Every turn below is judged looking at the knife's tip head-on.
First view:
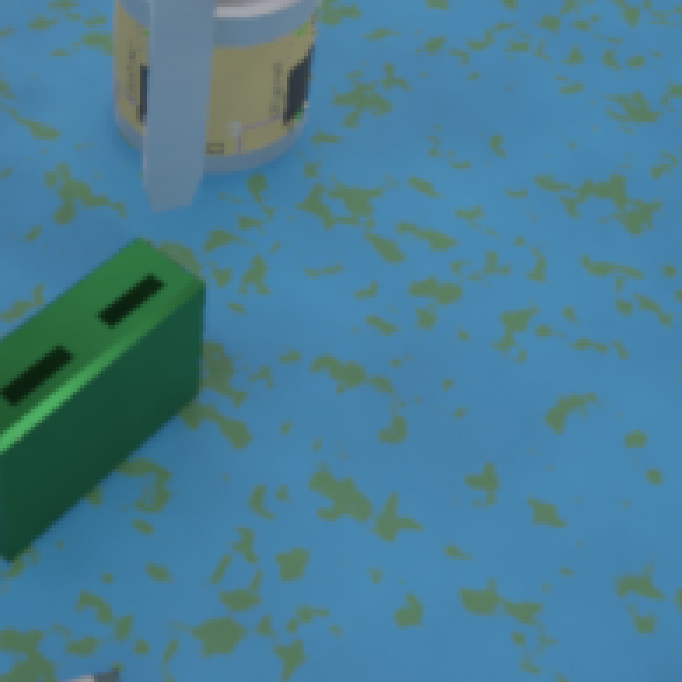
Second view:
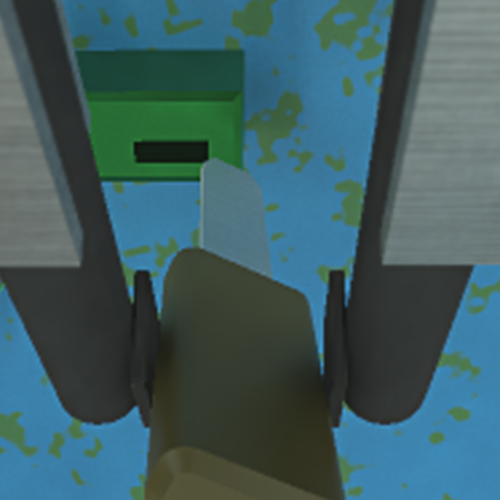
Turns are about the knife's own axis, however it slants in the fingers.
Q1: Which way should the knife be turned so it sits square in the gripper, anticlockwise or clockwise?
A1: clockwise

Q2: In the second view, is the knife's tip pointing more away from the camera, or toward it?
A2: away
